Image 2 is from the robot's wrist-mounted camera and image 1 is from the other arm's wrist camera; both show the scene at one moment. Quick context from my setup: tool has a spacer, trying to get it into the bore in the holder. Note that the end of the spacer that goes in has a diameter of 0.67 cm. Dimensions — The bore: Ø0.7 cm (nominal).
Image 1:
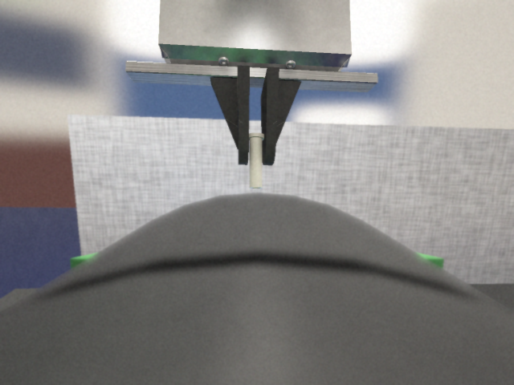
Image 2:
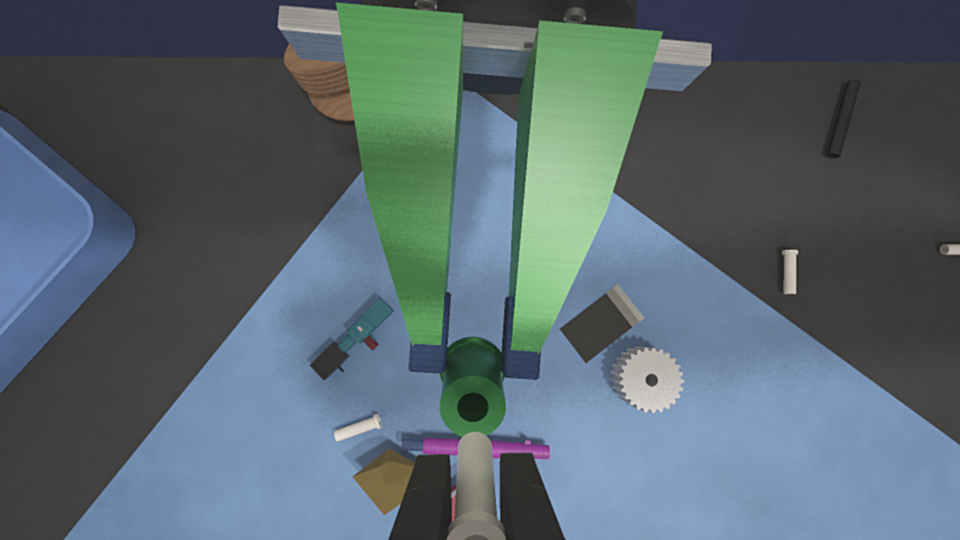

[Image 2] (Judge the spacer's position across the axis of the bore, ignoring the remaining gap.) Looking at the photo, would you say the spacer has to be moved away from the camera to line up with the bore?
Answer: No

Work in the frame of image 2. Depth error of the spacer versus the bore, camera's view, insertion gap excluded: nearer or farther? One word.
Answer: farther

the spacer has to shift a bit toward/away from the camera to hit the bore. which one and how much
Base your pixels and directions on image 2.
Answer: toward, 2.9 mm
